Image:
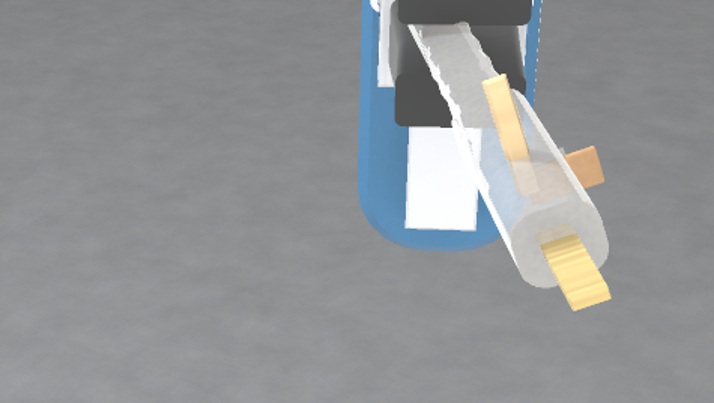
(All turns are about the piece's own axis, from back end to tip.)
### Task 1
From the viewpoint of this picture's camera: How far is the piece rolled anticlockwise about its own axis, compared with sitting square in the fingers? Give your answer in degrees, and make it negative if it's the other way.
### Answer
19
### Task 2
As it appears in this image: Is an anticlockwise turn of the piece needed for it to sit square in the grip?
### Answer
No
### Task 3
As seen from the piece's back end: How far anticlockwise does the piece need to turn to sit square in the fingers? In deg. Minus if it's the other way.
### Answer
19
